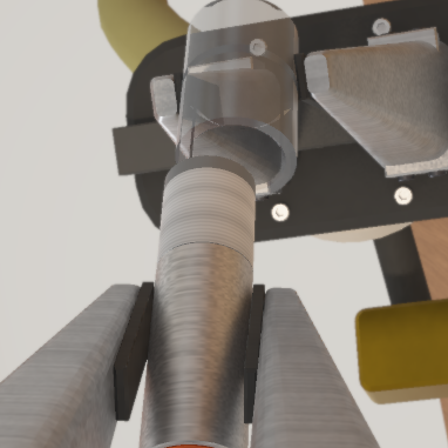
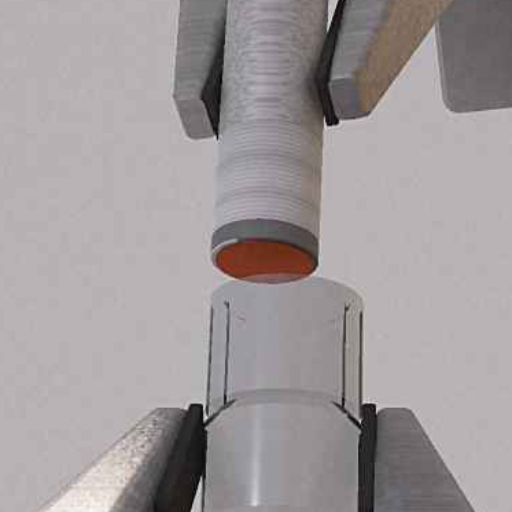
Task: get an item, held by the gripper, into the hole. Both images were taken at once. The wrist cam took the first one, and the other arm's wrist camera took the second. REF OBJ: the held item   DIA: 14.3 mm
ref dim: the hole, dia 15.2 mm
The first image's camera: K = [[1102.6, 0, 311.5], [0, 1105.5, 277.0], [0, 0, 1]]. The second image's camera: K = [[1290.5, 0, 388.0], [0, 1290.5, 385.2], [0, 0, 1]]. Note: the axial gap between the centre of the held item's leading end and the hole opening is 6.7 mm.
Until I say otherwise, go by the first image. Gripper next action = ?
Shift the item 3.8 mm to the right and 1.0 mm away from the viewer. Then push it straight in.
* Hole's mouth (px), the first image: [236, 160]
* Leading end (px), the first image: [210, 185]
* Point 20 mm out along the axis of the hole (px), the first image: [230, 258]
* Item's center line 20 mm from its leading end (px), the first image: [204, 286]
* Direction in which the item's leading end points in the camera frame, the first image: [-0.01, -0.79, 0.62]
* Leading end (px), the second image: [264, 263]
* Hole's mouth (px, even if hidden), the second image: [287, 304]
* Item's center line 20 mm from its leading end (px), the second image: [271, 131]
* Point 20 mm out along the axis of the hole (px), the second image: [290, 165]
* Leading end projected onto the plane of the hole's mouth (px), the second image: [262, 310]
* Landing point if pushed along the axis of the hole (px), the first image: [212, 154]

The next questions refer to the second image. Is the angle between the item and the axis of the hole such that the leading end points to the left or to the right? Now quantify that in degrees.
1° left

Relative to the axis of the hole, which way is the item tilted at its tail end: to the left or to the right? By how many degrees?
1° right
